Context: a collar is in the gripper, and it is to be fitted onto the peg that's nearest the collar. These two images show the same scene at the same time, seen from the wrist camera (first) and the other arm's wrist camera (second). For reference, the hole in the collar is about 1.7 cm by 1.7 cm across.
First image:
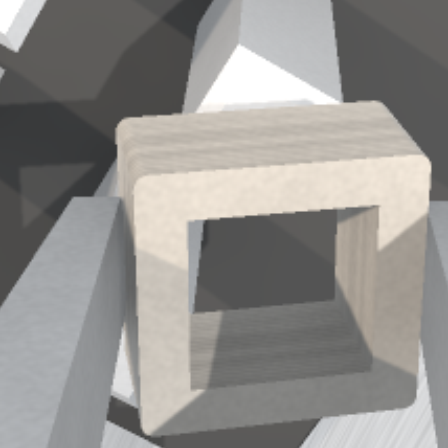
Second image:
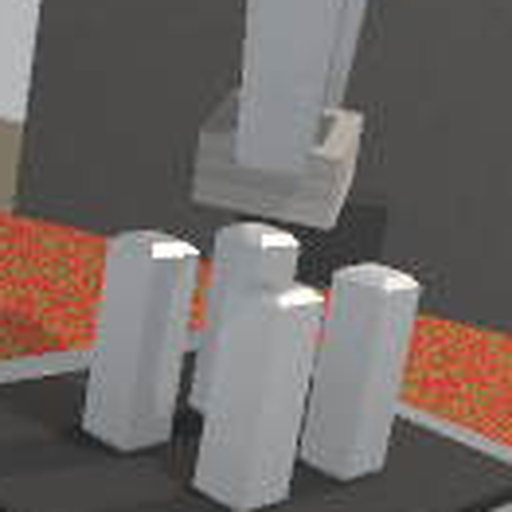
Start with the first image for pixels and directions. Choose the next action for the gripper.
Tilt the collar's tail end 12° left, pivoting on its leading end. Twist it 31° clockwise, as seen from its tail end. Move the collar 4 mm towards the camera. Then slide it straight on.
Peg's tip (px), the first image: (259, 130)
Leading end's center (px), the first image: (252, 232)
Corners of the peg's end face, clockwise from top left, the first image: (244, 74), (318, 116), (273, 183), (200, 143)
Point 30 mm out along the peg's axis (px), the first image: (254, 260)
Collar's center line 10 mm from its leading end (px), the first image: (274, 279)
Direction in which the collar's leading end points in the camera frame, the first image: [-0.20, -0.40, 0.90]
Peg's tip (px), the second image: (277, 283)
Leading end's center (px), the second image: (274, 190)
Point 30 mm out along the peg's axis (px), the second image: (304, 128)
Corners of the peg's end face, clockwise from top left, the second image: (243, 278), (274, 274), (311, 288), (280, 292)
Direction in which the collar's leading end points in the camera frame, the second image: [-0.10, 0.87, 0.48]
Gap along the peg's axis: 17 mm
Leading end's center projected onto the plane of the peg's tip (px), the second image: (259, 279)
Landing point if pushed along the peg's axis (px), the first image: (255, 160)
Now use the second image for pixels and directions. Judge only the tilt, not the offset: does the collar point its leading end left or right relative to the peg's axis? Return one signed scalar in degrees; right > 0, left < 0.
1
